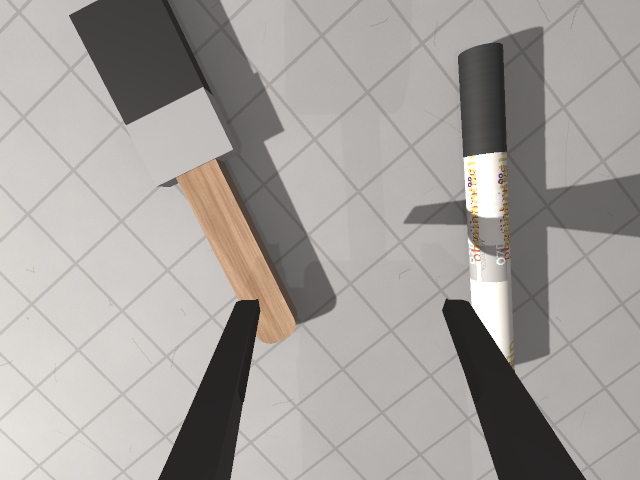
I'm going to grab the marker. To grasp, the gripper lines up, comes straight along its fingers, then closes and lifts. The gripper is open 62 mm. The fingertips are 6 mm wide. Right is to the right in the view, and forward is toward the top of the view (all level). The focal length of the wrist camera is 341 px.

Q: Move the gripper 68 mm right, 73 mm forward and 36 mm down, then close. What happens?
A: It's held firmly, and lifts cleanly.

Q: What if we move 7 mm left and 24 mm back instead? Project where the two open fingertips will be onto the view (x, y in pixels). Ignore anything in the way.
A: [241, 371] and [420, 371]

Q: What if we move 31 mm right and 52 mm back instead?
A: [350, 445] and [523, 445]
